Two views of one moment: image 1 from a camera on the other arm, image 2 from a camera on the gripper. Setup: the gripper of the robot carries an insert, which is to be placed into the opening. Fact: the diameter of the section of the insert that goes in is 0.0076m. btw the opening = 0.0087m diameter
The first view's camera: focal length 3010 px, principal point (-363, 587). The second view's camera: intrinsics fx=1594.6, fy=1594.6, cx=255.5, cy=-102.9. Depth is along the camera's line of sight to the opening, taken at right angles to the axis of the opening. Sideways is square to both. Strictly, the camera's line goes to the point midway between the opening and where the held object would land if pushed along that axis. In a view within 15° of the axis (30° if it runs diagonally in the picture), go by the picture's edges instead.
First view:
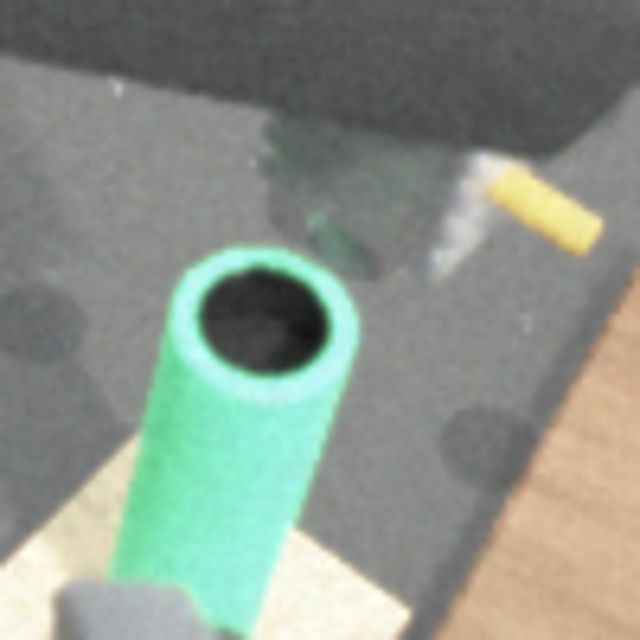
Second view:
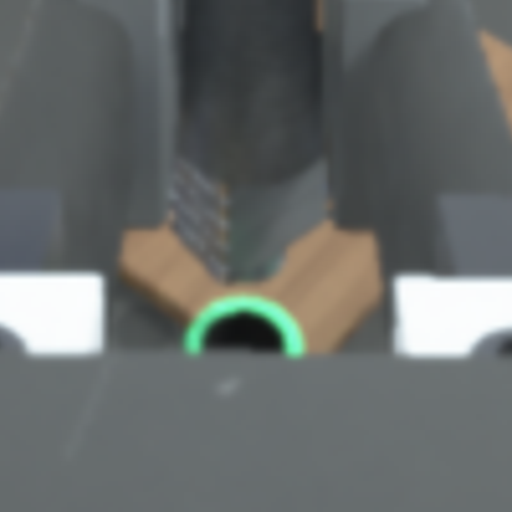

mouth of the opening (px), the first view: (264, 321)
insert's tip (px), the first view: (367, 234)
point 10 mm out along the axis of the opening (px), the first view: (290, 231)
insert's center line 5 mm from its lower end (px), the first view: (383, 187)
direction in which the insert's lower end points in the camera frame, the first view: [0.02, 0.48, 0.88]
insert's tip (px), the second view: (249, 253)
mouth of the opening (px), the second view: (243, 346)
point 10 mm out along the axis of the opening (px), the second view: (244, 292)
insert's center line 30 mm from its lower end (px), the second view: (251, 60)
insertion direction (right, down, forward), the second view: [-0.01, 0.73, 0.69]
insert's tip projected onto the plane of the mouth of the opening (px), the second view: (249, 304)
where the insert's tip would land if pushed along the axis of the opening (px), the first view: (340, 318)
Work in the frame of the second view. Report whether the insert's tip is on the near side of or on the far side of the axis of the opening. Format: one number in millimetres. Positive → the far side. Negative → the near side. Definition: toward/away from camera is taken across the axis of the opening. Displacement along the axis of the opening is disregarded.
5
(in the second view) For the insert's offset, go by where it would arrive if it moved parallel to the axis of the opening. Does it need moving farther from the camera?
No.
